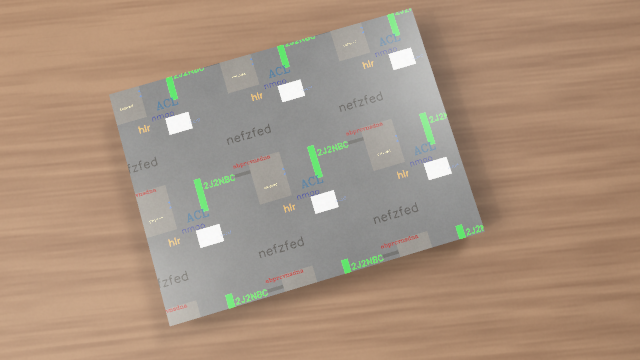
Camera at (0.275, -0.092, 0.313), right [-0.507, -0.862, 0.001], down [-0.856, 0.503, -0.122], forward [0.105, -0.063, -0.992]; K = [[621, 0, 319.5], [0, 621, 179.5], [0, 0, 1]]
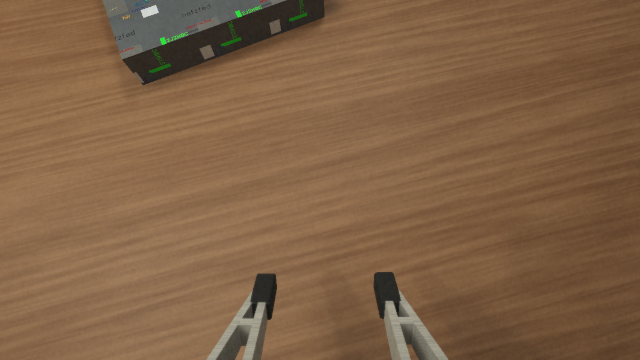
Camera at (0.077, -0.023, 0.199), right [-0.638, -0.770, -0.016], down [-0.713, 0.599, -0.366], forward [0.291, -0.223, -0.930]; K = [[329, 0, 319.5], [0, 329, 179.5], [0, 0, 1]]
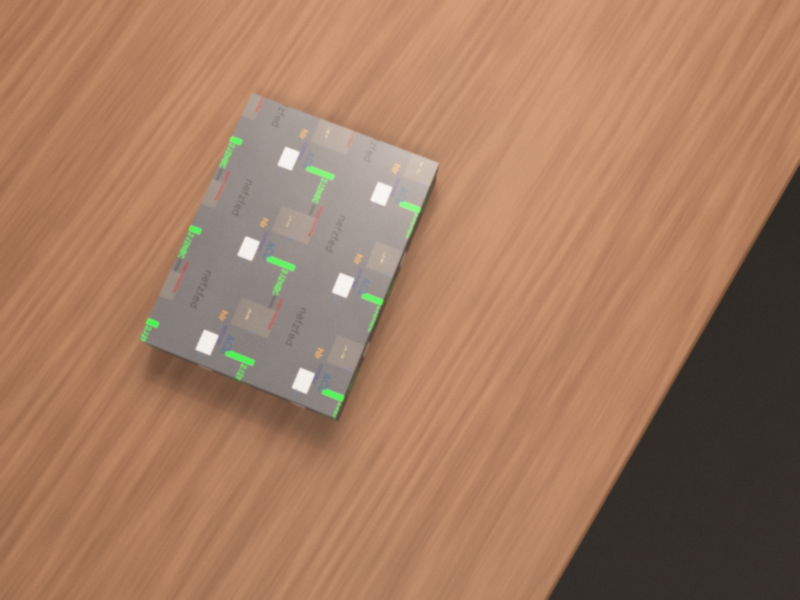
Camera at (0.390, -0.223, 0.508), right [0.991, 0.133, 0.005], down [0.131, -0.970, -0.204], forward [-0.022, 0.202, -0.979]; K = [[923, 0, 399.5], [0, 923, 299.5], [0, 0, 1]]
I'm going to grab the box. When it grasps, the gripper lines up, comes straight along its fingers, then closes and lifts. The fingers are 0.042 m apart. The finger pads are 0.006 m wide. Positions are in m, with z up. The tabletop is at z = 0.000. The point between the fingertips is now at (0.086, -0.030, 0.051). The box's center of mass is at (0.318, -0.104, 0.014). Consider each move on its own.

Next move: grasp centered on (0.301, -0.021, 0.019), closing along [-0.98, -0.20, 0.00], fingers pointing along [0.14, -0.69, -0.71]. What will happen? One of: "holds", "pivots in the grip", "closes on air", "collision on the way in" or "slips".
collision on the way in

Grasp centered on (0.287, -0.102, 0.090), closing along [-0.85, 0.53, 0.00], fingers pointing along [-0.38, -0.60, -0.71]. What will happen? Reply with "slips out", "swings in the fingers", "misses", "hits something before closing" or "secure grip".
misses
